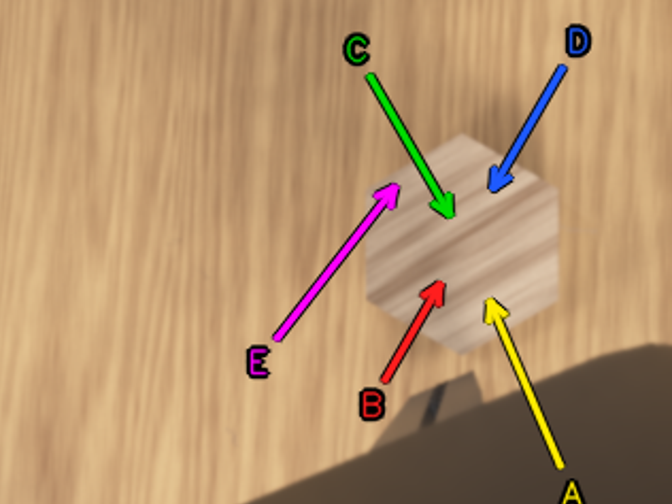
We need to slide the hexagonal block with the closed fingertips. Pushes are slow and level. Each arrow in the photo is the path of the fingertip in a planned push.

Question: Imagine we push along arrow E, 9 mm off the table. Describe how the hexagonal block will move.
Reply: It slides, and turns clockwise by about 25° (seen from above).
